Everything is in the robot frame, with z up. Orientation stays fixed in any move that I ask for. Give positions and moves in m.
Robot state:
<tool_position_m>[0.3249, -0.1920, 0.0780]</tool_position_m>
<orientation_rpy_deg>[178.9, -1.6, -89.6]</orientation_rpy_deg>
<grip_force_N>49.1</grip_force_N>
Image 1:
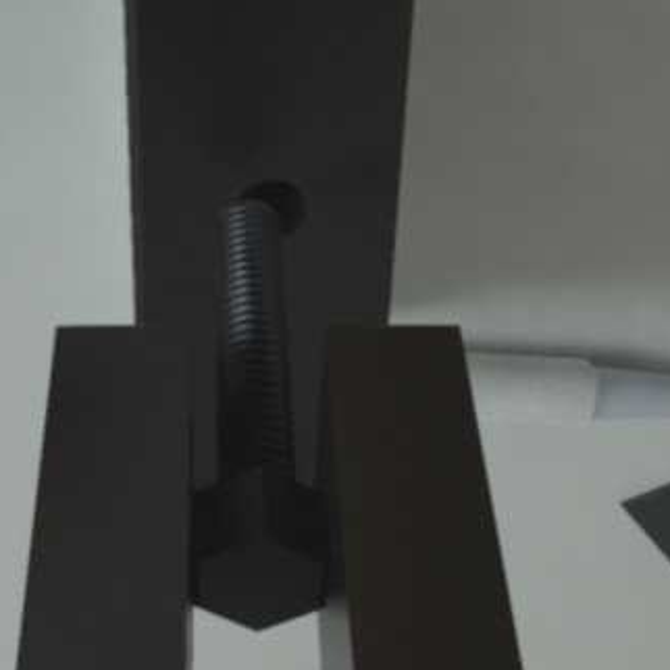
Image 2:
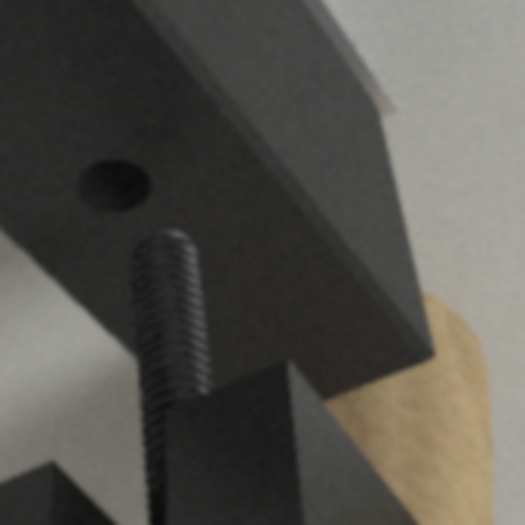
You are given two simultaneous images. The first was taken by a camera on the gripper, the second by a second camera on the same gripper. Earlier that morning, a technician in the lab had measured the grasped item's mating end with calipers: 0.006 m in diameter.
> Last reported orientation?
[178.9, -1.6, -89.6]

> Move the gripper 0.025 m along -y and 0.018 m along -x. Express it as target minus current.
[-0.0180, -0.0250, 0.0000]
